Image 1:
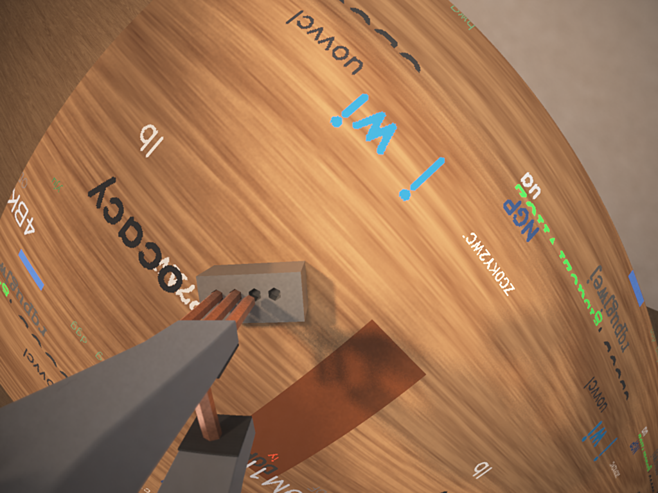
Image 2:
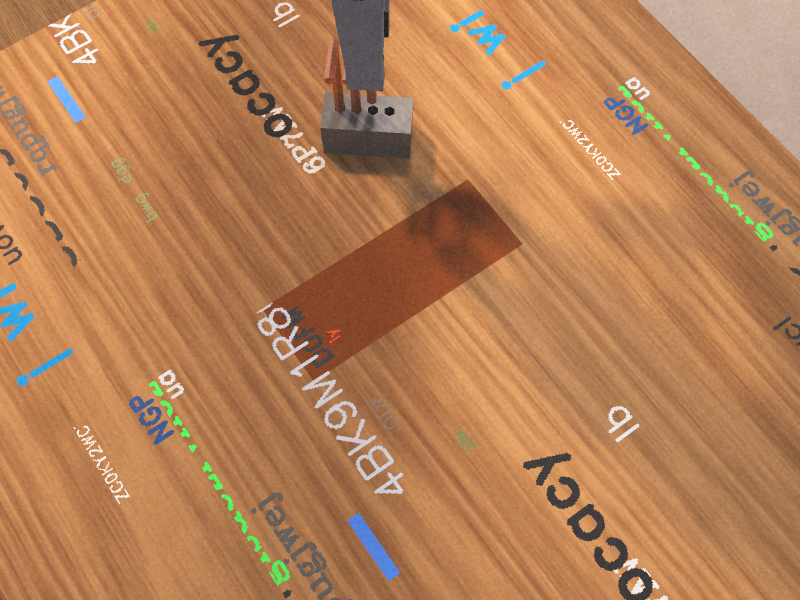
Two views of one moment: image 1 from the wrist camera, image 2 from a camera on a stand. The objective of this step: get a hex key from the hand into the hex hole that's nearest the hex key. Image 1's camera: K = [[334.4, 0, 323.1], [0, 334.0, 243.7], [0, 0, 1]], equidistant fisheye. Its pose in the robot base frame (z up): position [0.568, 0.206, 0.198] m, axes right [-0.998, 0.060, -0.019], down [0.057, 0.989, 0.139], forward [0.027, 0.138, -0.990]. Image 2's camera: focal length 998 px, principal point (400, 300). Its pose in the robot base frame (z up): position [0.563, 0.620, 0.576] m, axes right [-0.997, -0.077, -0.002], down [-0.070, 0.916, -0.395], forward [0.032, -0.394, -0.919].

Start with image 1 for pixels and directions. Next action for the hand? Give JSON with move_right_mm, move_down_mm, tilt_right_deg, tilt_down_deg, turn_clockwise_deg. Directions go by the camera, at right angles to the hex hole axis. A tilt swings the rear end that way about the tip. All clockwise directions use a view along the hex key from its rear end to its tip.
{"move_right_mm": 0.4, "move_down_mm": 0.0, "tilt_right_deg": 0, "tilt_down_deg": 0, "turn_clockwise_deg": 0}
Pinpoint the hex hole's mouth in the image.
(254, 294)
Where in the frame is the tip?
(249, 300)
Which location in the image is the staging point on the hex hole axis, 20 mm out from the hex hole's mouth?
(245, 306)
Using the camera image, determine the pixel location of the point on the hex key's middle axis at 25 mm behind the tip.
(236, 318)
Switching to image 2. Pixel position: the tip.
(371, 100)
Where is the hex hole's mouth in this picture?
(372, 110)
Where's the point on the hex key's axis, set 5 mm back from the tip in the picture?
(371, 96)
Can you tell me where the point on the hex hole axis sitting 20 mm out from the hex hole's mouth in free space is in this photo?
(372, 92)
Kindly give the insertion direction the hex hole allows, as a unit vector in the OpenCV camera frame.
[0.00, 0.39, 0.92]
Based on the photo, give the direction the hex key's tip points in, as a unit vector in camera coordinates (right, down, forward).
[0.00, 0.39, 0.92]
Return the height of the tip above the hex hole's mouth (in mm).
10.6 mm
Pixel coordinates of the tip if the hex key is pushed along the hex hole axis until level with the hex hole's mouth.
(372, 110)
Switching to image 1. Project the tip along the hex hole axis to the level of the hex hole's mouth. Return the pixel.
(254, 294)
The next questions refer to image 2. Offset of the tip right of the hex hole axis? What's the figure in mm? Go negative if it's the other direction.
-0.4
